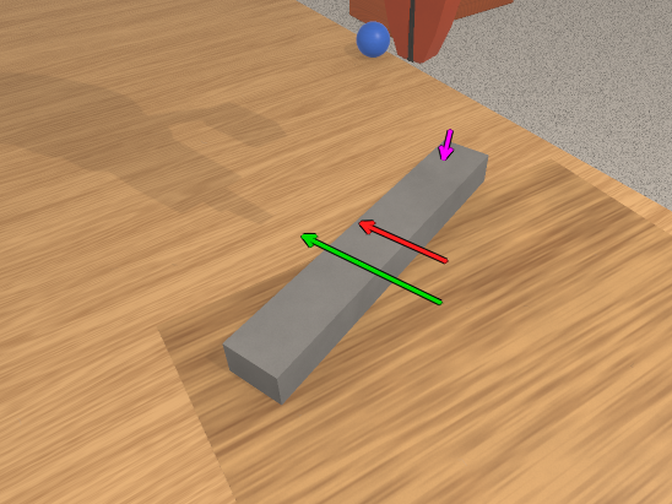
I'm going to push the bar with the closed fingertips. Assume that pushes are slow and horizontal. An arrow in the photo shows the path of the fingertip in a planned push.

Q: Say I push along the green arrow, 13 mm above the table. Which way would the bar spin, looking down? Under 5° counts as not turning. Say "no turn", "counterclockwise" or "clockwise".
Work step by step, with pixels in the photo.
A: The push goes from (439, 302) to (304, 236).
In the photo, it goes mostly left.
The center of mass is at (379, 245).
The push's line passes below the center of mass.
Pushing left, below the center of mass, turns it clockwise.
Answer: clockwise
